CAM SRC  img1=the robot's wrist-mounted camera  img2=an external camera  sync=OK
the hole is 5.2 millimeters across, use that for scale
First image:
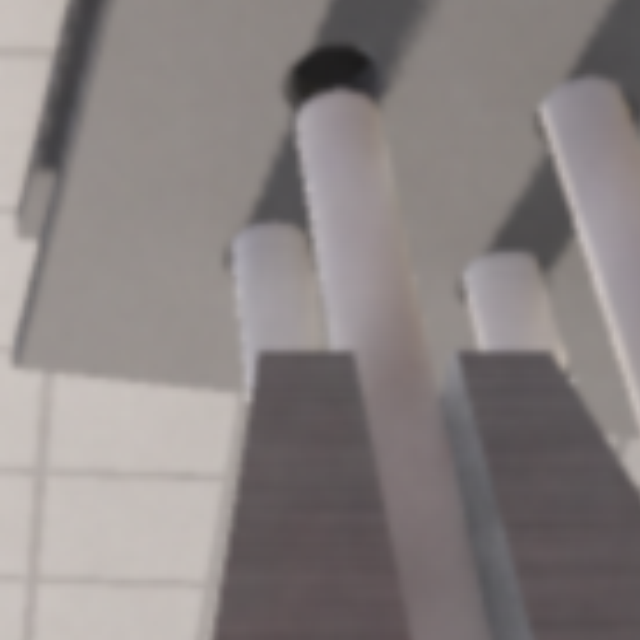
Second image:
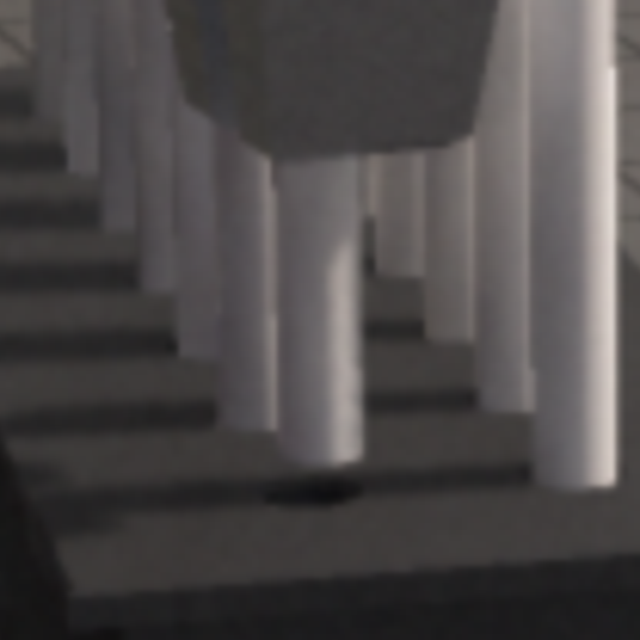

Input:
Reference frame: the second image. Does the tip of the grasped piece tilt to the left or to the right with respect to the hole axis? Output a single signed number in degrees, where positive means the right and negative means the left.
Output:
0
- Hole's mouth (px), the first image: (334, 83)
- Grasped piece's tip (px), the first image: (338, 121)
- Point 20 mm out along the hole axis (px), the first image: (389, 375)
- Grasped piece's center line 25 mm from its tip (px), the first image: (412, 523)
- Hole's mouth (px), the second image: (308, 491)
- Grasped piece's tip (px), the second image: (320, 452)
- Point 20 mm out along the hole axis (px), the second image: (300, 153)
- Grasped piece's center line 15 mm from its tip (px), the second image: (315, 199)
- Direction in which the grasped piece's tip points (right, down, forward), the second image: [0.01, 0.94, 0.34]
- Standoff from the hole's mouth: 2.3 mm
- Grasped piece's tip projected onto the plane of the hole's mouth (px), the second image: (321, 490)
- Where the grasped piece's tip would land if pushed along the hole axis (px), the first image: (333, 93)
